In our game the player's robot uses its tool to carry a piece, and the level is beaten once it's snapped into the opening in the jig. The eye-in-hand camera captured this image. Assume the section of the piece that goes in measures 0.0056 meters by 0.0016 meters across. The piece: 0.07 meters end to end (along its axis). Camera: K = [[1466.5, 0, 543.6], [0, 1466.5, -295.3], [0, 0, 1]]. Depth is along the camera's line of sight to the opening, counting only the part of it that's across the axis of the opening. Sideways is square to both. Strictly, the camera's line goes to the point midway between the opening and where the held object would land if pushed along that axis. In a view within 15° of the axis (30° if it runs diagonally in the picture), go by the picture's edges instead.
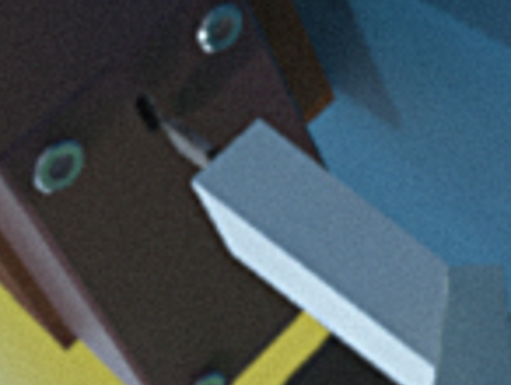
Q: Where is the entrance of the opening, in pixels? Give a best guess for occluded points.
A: x=148, y=113
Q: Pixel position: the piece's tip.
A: x=169, y=127
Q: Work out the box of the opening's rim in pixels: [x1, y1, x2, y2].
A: [135, 94, 161, 131]
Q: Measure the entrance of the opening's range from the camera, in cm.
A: 19.4 cm
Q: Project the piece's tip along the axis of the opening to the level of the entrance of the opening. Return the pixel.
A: x=162, y=122
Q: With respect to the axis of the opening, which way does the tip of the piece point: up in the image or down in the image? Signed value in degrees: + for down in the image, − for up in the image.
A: 0
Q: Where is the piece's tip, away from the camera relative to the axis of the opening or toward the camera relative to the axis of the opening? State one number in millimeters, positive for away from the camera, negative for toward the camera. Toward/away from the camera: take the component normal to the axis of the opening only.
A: 2.9
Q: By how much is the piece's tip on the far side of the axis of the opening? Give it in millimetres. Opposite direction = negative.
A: 2.9
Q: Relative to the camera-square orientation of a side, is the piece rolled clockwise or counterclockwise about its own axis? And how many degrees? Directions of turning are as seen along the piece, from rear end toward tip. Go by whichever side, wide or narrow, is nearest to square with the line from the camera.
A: Clockwise, 16°
